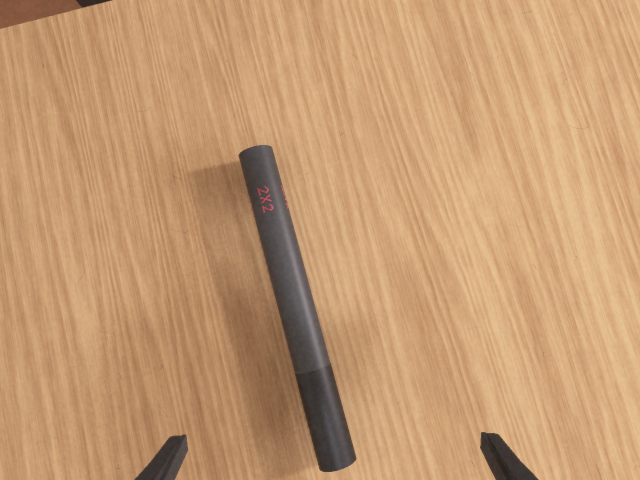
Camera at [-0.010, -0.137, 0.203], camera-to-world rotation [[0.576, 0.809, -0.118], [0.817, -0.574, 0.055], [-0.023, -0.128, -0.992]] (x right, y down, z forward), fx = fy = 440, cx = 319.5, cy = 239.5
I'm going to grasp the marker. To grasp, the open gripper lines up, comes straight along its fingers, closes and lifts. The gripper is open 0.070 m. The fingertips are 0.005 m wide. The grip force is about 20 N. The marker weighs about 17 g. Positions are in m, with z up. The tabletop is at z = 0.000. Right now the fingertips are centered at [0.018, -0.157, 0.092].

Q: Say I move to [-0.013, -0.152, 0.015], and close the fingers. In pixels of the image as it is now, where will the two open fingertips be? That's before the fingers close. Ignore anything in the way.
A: [215, 311] and [381, 309]

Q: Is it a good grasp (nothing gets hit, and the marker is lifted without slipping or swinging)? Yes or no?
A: No

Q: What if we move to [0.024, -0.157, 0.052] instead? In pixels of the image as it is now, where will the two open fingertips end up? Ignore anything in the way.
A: [236, 418] and [450, 416]

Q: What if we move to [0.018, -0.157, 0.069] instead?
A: [213, 415] and [452, 413]

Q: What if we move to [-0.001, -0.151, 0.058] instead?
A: [204, 343] and [421, 341]

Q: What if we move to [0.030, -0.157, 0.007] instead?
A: [266, 401] and [430, 399]

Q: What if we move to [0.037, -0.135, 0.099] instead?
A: [301, 464] and [617, 462]

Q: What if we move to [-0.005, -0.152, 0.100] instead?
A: [137, 353] and [441, 349]
